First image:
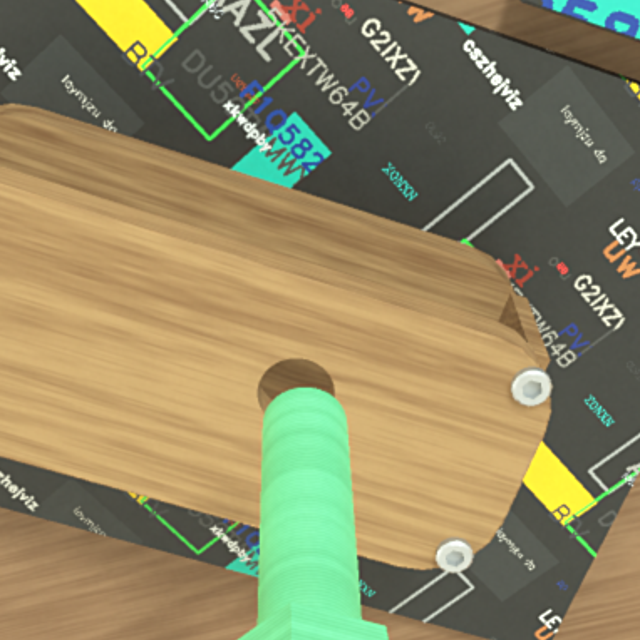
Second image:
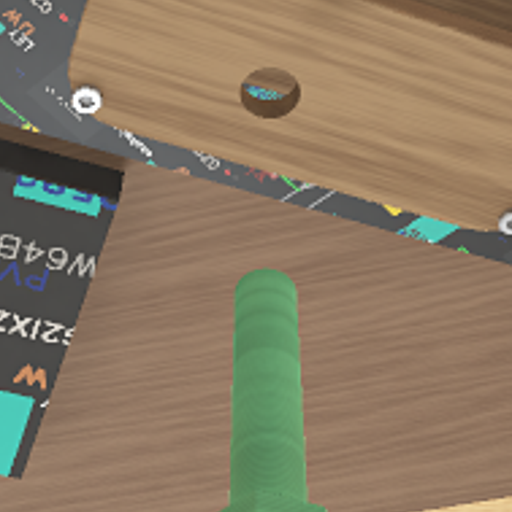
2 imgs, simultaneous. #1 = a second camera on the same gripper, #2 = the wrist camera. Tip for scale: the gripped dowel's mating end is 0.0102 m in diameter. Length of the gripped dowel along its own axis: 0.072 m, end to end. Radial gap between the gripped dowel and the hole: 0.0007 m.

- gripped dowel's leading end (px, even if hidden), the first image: [304, 420]
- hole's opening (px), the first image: [296, 393]
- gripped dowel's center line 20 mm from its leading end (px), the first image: [306, 511]
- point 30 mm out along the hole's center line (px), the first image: [296, 493]
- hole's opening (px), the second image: [270, 93]
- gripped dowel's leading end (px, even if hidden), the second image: [265, 289]
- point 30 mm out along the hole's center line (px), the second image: [273, 188]
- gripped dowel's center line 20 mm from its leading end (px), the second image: [266, 376]
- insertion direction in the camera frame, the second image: [0.00, -0.47, 0.88]
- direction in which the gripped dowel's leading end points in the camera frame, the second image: [0.00, -0.43, 0.90]
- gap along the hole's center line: 38.0 mm
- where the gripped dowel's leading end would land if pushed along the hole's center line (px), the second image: [262, 156]
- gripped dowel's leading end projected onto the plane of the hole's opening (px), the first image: [303, 300]
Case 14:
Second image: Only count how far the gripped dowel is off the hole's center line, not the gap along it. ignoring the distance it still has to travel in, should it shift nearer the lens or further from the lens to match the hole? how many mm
nearer the lens, 14.8 mm
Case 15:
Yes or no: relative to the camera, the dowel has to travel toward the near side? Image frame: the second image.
Yes
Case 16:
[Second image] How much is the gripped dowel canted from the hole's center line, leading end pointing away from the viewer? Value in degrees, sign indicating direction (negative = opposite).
+3
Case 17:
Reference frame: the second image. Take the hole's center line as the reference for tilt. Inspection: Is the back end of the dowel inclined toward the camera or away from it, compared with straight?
The back end is inclined 3° toward the camera.
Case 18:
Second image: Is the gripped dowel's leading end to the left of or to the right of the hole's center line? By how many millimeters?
1.8 mm left
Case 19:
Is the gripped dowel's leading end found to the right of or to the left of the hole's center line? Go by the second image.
left
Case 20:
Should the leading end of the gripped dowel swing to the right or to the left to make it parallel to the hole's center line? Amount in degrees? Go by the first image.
0°
